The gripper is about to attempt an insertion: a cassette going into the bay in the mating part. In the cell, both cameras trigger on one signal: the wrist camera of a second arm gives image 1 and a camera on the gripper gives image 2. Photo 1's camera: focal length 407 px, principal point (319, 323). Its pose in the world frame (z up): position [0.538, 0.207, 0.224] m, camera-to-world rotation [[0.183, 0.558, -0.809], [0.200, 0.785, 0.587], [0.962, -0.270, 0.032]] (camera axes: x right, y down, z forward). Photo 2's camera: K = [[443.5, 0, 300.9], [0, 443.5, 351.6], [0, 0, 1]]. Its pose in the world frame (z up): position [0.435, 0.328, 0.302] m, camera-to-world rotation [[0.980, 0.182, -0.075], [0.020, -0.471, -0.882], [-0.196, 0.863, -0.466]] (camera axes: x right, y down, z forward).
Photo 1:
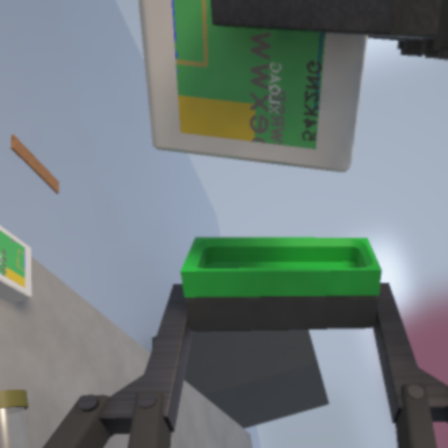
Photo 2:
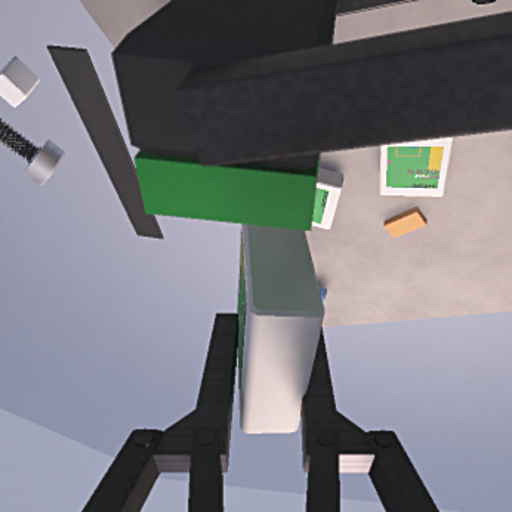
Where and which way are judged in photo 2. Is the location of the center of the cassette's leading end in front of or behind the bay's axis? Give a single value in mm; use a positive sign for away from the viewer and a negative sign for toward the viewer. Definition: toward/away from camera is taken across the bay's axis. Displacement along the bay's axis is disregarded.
6.6

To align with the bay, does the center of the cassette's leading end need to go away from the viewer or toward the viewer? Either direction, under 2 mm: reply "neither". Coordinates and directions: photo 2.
toward

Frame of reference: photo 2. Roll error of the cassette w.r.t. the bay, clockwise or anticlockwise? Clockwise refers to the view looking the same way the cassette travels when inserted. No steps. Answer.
clockwise

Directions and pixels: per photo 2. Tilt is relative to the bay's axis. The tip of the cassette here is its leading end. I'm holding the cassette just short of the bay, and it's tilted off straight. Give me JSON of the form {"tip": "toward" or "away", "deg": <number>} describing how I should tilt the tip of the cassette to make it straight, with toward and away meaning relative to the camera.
{"tip": "toward", "deg": 3}

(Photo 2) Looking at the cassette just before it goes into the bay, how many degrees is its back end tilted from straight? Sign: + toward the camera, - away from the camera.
+3°

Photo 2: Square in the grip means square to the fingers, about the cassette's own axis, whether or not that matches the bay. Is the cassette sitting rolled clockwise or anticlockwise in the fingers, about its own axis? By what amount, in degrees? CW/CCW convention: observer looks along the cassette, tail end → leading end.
clockwise, 5 degrees

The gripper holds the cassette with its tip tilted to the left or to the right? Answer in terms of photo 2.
The tip is tilted to the right.

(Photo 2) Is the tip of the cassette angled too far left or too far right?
Too far right

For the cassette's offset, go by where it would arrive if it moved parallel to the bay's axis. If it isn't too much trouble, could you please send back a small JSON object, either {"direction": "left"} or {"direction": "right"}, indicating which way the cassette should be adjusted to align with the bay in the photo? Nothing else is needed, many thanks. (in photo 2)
{"direction": "left"}

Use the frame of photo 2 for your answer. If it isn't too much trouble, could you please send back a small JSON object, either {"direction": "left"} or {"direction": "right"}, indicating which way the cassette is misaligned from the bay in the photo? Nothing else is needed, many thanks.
{"direction": "right"}
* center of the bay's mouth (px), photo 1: (283, 252)
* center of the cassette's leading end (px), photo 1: (256, 157)
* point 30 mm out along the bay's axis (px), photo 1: (281, 159)
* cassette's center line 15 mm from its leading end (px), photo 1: (257, 97)
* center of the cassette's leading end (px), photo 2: (278, 248)
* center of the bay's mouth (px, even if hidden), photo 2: (257, 140)
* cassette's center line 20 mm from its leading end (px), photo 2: (271, 305)
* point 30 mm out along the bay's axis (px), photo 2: (258, 258)
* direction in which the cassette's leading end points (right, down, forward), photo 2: [0.14, -0.70, -0.70]
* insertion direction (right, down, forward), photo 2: [0.07, -0.66, -0.75]
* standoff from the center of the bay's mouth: 31.5 mm
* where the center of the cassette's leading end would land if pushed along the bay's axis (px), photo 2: (282, 128)
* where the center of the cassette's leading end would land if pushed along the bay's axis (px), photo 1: (261, 258)

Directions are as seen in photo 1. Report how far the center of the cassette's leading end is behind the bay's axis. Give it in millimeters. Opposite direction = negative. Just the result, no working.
-4.3

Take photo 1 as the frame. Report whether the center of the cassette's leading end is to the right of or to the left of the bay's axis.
left

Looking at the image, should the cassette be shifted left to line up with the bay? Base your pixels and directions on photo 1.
No
